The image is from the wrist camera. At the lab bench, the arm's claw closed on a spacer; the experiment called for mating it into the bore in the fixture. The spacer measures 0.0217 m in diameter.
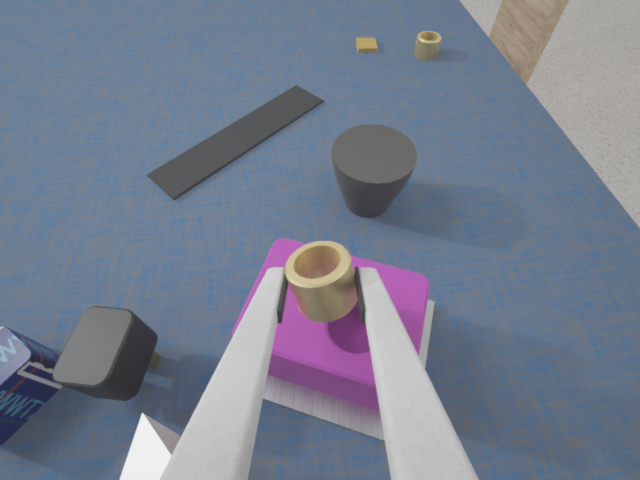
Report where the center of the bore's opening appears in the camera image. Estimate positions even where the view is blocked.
(356, 324)
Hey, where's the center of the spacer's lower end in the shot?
(327, 297)
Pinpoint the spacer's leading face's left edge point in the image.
(297, 298)
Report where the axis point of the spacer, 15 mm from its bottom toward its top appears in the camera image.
(318, 266)
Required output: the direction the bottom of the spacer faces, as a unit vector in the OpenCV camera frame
[0.20, 0.78, 0.60]
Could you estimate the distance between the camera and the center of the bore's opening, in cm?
14.5 cm
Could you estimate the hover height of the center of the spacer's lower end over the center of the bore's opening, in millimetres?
19.8 mm
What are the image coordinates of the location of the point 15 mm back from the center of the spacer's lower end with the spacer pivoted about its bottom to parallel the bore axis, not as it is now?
(327, 276)
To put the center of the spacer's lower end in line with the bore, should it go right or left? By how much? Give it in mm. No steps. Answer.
right, 11.5 mm
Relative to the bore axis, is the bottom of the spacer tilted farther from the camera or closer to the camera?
closer
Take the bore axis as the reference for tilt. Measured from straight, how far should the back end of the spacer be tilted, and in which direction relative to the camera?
15.9°, toward the camera
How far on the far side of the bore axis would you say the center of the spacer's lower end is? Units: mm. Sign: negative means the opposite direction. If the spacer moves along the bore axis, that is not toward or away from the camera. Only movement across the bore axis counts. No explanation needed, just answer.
0.9
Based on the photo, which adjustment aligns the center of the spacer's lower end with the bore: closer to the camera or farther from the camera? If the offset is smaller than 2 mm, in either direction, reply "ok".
ok
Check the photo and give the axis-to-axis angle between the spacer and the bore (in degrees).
20.8 degrees
